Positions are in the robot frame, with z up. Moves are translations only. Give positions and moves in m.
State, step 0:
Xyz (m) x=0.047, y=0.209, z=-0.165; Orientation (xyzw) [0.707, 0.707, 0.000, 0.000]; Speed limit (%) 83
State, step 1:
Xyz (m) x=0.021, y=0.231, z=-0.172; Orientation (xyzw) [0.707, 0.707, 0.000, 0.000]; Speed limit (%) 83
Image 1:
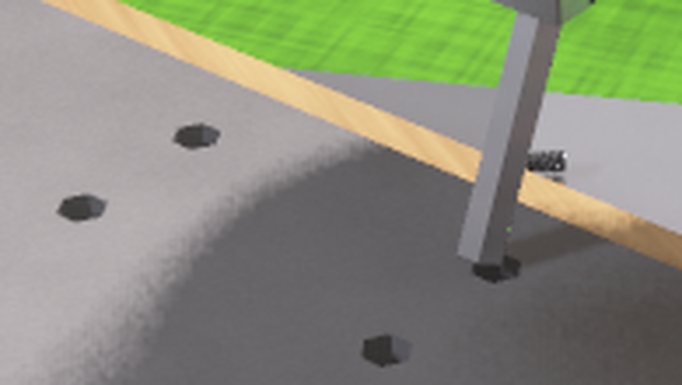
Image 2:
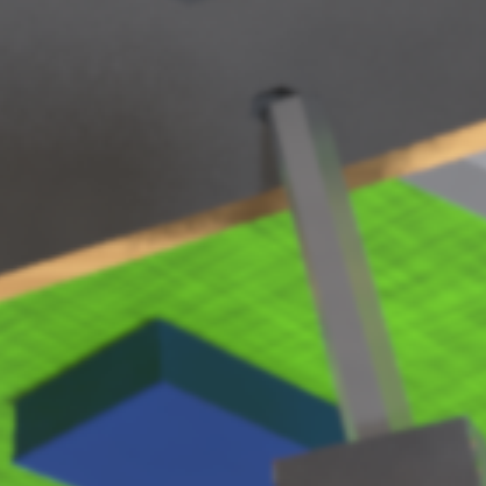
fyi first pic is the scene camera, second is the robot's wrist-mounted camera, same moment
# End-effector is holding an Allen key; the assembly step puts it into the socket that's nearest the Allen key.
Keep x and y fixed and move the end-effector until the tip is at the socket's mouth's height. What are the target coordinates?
x=0.021, y=0.231, z=-0.173
